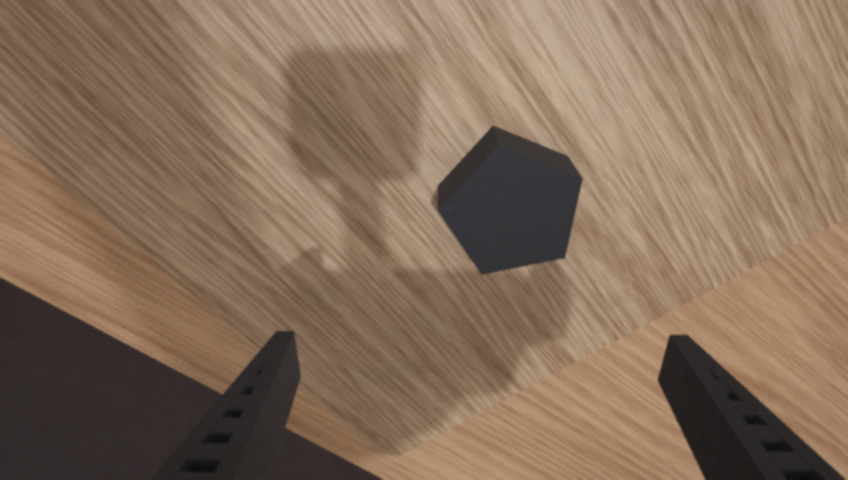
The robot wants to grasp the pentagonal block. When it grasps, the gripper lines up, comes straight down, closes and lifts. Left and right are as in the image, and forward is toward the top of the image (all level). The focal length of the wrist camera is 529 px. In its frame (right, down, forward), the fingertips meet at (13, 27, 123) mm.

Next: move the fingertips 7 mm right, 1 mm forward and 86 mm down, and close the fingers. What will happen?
It's held firmly, and lifts cleanly.

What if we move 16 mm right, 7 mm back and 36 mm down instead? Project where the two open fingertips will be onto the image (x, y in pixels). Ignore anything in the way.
(382, 292) and (667, 294)

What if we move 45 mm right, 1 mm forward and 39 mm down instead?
(479, 265) and (769, 266)
